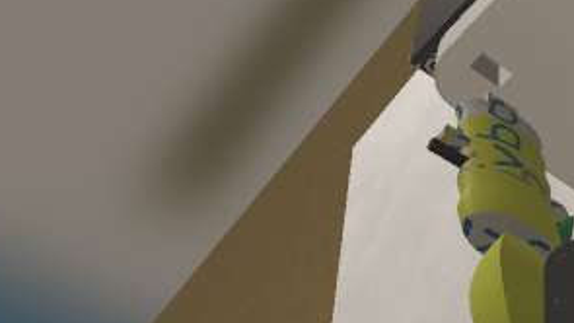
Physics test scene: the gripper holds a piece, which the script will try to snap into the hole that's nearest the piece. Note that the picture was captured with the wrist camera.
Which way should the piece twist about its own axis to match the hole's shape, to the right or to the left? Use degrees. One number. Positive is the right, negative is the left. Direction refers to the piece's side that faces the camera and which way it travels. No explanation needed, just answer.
+1
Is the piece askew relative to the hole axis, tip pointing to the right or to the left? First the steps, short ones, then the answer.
Tip at (496, 106)
30 mm back along its center line: (509, 216)
If it were straight, that would be at (496, 221)
The difference has a component of 12.9 px to the right
At about 6.51 px/mm, that's 12.9 / 6.51 = 2.0 mm
Its tail end leans asin(2.0 / 30) = 4° that way, so its tip points to the left
Answer: left
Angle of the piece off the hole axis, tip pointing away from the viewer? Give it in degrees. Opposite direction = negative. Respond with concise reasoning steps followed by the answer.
If it were straight, the piece would be seen about 35° from end-on
It's seen about 34° from end-on
Its tail end leans 35 - 34 = 1° toward the viewer, so its tip points away from the viewer
Answer: +1
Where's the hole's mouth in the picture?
(490, 70)
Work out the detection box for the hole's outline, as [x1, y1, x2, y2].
[469, 52, 512, 87]
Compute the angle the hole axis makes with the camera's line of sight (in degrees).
32
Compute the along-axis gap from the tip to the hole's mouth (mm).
11.4
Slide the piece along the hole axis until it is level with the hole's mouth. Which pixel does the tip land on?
(496, 74)
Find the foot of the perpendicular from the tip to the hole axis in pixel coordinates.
(490, 102)
